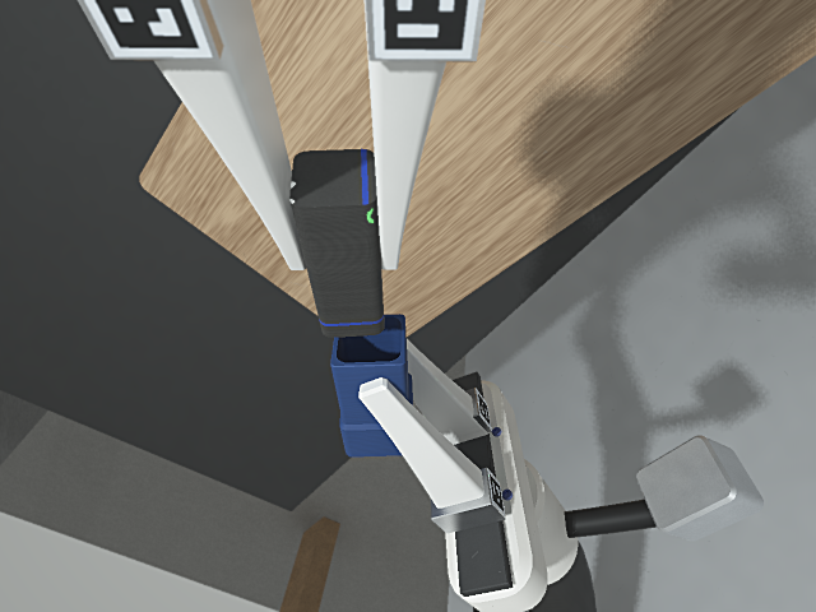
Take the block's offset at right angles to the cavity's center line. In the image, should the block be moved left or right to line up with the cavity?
Right
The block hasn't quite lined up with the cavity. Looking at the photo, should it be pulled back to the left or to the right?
It should be pulled back to the right.
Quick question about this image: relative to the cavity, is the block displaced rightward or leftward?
It's displaced leftward.
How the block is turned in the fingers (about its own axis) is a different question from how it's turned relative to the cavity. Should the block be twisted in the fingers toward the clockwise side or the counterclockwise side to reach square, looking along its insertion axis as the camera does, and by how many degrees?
the clockwise side, 3 degrees
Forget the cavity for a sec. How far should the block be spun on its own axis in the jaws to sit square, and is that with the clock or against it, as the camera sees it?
3 degrees with the clock
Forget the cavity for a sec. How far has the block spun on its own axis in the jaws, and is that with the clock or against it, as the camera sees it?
3 degrees against the clock
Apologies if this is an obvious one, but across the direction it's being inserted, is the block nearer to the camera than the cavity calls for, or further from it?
further
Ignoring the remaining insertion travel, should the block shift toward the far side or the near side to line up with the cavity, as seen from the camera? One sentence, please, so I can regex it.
It should shift toward the near side.
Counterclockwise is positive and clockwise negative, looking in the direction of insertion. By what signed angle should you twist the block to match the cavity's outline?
-4°
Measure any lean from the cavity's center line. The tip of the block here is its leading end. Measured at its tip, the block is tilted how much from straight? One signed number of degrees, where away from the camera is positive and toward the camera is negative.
+13°
